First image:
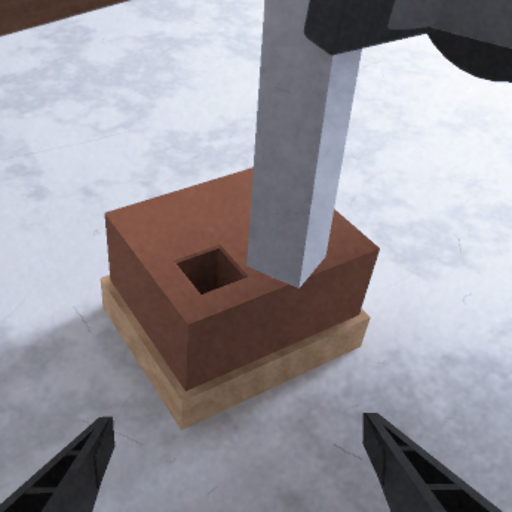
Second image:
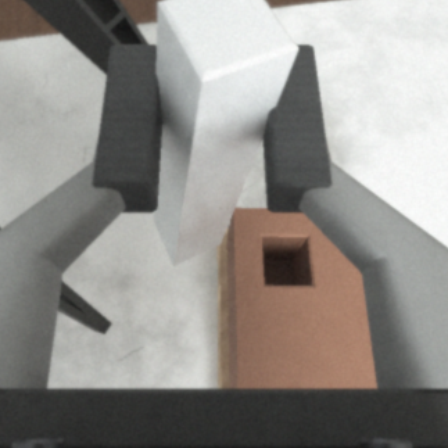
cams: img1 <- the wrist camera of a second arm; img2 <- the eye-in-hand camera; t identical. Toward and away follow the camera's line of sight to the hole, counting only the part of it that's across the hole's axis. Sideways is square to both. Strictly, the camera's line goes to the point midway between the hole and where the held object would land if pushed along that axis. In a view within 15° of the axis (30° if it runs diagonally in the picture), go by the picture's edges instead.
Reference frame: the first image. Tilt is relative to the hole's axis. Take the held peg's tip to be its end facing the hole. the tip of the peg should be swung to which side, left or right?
left

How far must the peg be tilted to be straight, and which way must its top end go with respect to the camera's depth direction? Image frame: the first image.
2 degrees, top end toward the camera

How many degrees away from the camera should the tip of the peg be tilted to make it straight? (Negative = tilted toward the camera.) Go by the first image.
2°

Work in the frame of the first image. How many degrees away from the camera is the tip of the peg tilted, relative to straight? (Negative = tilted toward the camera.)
-2°

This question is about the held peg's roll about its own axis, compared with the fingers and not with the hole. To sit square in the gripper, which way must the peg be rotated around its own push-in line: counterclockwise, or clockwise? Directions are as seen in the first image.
It must be rotated clockwise, by 26 degrees.

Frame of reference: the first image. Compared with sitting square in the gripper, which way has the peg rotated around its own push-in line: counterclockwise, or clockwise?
It has rotated counterclockwise, by 26 degrees.

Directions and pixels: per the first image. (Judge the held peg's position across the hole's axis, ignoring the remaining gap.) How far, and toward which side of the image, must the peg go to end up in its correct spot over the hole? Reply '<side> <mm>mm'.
left 20.6mm

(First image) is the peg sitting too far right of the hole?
yes

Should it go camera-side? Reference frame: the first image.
No.

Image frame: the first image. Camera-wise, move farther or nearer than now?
Farther

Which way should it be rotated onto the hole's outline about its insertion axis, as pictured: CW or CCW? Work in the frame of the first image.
CW

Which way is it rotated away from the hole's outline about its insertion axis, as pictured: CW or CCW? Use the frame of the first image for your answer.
CCW

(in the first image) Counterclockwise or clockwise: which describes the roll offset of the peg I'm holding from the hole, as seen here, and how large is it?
Counterclockwise, 26°.
